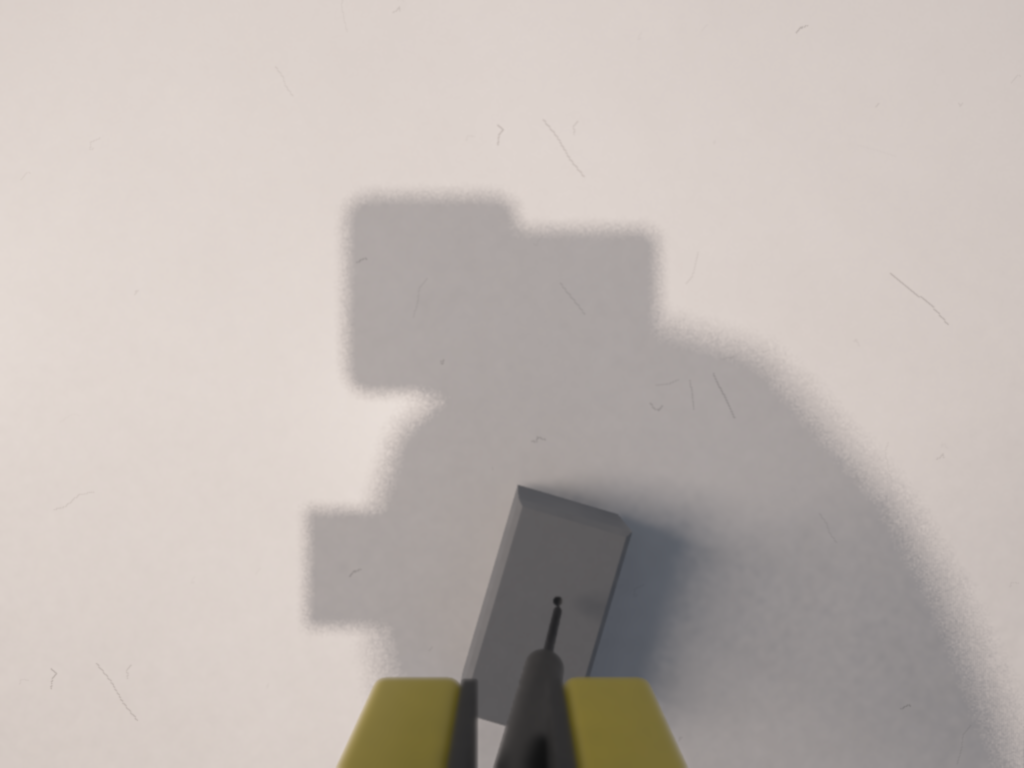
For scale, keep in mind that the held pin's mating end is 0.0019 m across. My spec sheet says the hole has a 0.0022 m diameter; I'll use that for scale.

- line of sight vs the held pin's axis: 21°
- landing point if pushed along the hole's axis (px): x=557, y=601

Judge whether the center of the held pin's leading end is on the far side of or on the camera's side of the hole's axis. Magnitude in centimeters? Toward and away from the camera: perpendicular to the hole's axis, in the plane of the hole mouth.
0.0 cm

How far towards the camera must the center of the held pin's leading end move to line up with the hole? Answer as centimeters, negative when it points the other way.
0.0
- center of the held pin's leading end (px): x=558, y=606
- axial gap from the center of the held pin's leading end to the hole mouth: 0.3 cm
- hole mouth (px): x=557, y=601
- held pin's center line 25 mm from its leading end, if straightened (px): x=568, y=653
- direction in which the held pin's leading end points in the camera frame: [0.16, -0.03, 0.99]
